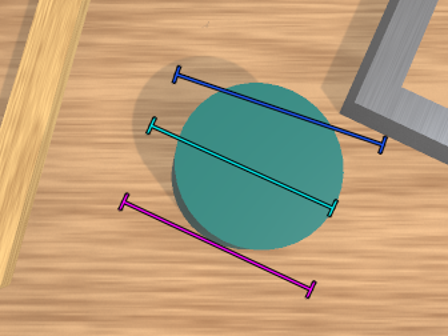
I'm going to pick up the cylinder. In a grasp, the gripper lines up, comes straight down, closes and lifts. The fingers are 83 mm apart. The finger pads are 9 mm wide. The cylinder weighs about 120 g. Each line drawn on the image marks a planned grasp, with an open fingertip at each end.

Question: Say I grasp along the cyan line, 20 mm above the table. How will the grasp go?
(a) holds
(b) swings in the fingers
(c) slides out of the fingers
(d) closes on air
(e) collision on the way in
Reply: a
